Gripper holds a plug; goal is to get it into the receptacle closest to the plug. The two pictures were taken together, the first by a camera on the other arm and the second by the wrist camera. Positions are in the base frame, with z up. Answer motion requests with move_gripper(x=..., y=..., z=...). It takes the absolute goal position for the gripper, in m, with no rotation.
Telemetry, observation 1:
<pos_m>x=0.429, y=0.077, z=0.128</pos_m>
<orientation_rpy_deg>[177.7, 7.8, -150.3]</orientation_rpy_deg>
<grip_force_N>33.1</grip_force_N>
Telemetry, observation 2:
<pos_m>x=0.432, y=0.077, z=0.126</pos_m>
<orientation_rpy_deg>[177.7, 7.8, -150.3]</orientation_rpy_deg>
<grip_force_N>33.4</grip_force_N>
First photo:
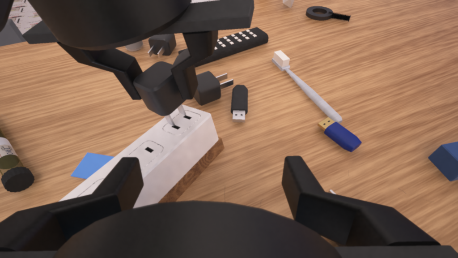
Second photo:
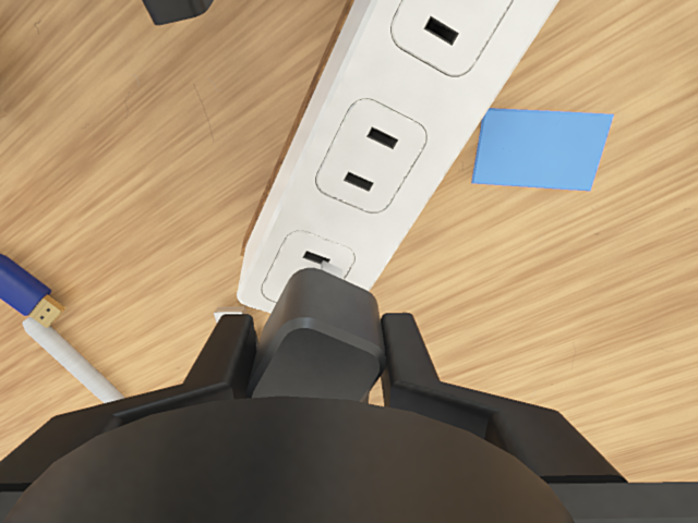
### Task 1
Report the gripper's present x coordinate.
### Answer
0.432
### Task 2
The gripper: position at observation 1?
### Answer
x=0.429, y=0.077, z=0.128
